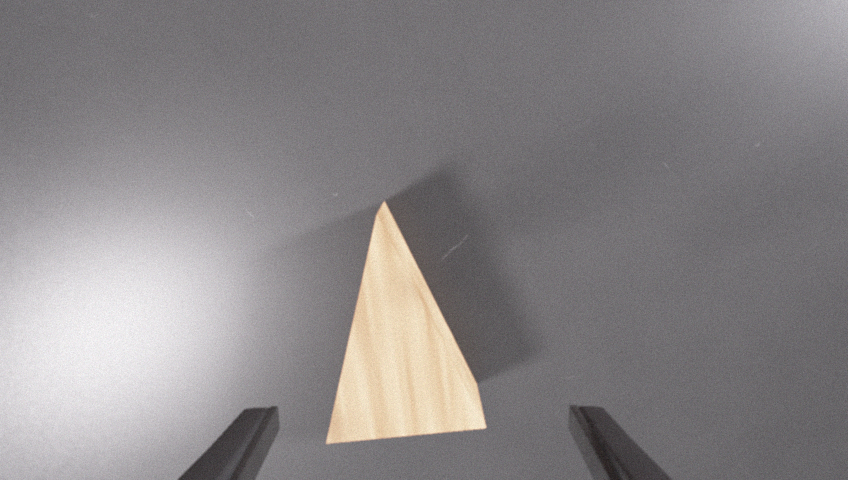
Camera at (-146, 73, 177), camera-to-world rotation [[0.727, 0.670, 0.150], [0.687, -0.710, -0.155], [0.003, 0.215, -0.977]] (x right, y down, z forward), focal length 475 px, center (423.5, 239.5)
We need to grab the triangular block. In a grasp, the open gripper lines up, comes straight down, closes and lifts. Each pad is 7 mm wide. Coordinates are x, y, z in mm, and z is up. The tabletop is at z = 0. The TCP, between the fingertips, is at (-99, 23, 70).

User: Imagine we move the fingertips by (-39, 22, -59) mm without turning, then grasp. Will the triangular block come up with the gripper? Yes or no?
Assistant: Yes

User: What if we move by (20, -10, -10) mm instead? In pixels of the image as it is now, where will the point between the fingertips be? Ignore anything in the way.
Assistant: (452, 461)

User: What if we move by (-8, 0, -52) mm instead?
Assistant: (406, 316)

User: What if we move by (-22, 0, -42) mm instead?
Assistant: (374, 300)

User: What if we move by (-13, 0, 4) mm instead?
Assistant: (384, 391)
